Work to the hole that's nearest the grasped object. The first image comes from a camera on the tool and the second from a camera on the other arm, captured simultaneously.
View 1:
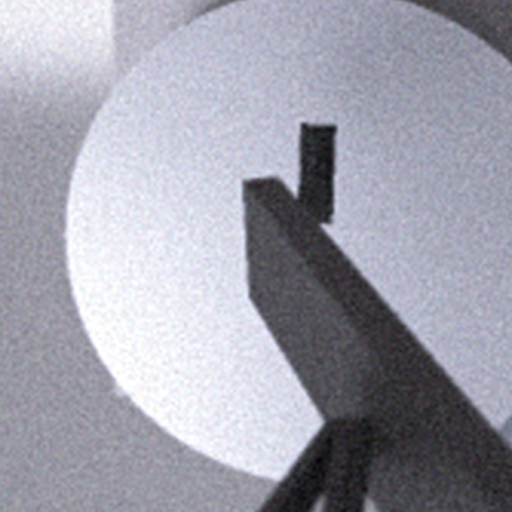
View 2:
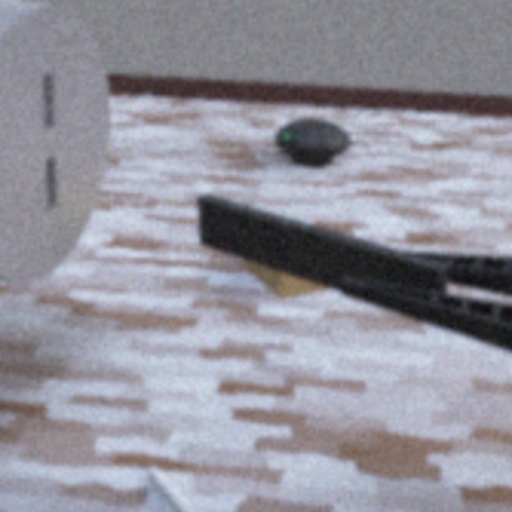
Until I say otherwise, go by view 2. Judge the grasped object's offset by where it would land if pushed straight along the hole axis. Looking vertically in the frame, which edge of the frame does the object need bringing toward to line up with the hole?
The top edge
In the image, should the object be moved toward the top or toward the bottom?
Top
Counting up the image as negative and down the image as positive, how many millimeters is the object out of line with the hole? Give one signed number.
+3.7 mm
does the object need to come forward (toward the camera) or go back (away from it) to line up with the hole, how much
forward, 4.5 mm
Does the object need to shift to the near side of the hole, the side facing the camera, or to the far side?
near
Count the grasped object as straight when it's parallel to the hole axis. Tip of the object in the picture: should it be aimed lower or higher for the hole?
lower
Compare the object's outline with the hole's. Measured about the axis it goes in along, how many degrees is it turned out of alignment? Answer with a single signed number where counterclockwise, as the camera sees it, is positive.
+4 degrees
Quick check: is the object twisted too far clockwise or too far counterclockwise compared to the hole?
counterclockwise
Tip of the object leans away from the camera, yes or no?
Yes
